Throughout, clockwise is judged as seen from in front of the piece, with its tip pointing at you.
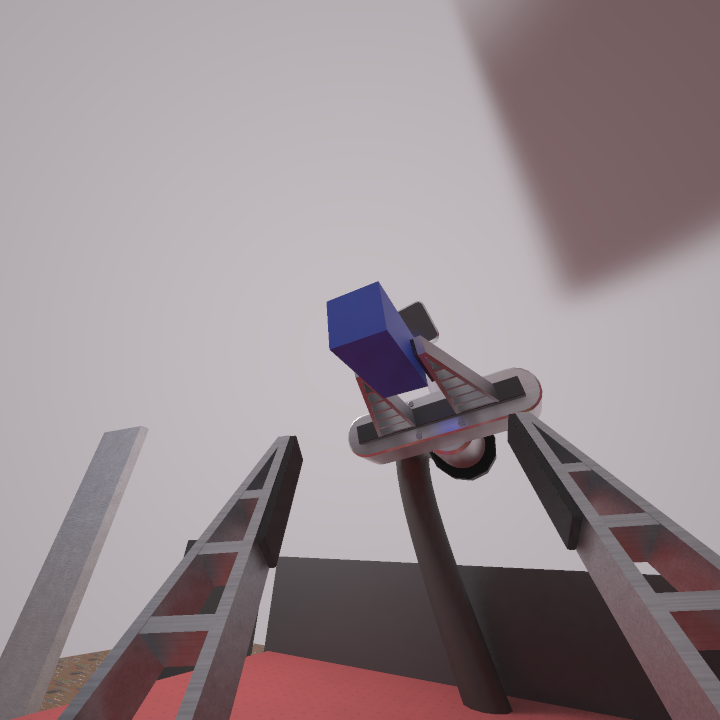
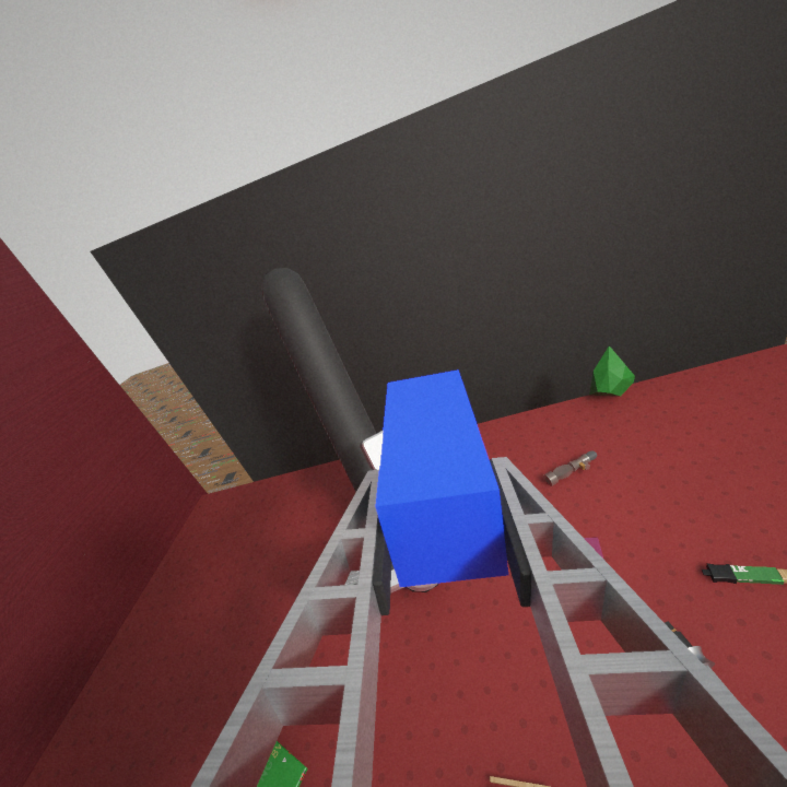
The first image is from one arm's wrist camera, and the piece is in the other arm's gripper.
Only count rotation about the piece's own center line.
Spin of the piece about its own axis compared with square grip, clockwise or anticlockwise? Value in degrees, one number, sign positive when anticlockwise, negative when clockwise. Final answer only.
-3.4
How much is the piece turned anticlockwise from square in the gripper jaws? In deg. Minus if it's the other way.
-3.4
